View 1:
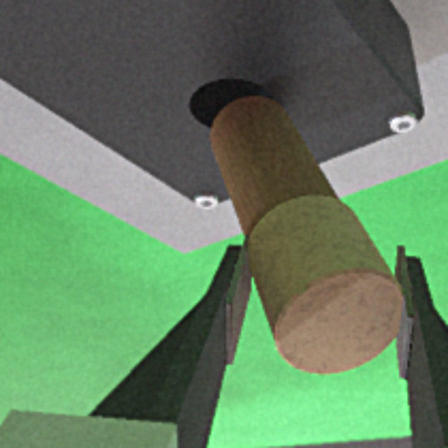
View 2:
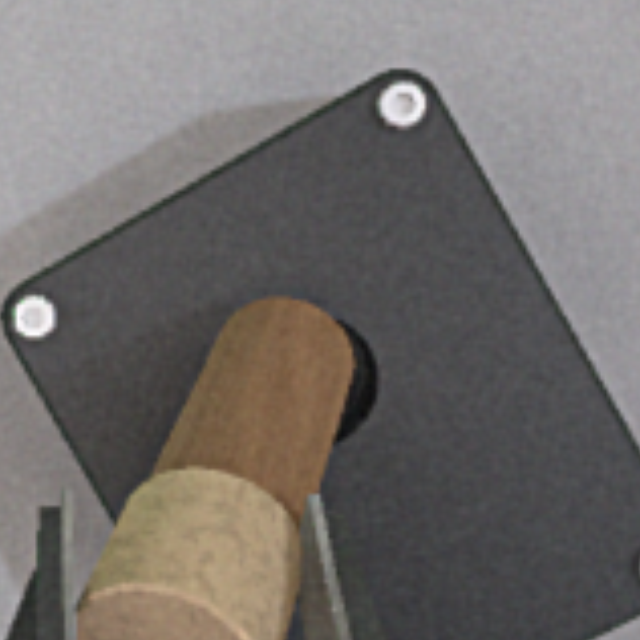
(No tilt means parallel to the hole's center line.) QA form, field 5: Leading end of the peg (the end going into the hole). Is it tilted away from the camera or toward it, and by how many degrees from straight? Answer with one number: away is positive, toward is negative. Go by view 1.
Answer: 26.2°

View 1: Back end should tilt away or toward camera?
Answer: away

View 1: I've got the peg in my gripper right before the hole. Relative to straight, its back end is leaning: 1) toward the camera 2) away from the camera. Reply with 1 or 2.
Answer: 1

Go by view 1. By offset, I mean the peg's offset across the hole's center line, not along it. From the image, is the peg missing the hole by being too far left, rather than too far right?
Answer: No

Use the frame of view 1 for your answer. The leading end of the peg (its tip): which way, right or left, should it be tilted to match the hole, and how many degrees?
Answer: Right, 11.4°

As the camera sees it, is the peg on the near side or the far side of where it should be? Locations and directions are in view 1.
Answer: the far side
